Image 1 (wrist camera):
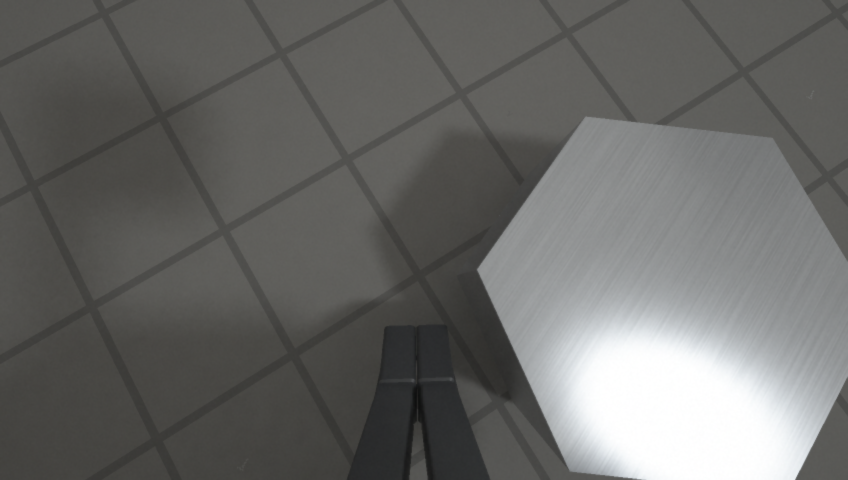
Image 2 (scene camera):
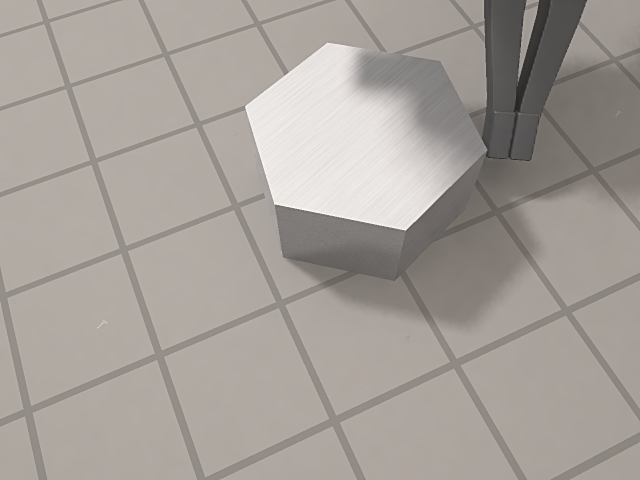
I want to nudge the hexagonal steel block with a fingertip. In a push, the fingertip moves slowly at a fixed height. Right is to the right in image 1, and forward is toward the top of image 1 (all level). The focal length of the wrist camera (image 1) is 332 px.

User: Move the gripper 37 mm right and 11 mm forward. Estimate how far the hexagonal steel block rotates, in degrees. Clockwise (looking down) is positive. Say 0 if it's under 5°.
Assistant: 0

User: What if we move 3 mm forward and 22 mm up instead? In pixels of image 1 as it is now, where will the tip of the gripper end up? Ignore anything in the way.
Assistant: (418, 351)
